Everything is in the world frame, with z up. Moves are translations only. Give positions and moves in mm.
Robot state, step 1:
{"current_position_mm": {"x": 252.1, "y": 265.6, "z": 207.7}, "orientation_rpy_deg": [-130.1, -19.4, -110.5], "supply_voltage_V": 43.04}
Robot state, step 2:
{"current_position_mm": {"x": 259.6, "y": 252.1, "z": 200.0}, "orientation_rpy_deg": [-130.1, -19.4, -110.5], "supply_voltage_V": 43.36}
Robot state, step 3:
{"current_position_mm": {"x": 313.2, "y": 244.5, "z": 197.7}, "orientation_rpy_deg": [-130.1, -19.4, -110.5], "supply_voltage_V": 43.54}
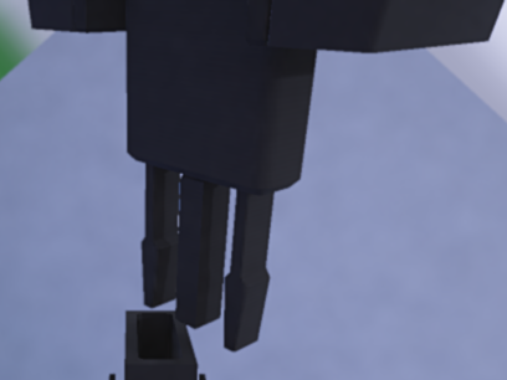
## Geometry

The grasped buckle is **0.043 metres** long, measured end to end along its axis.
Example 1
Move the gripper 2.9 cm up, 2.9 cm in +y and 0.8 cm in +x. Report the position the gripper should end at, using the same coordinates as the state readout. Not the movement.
{"x": 321.2, "y": 273.5, "z": 226.7}
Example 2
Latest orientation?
[-130.1, -19.4, -110.5]
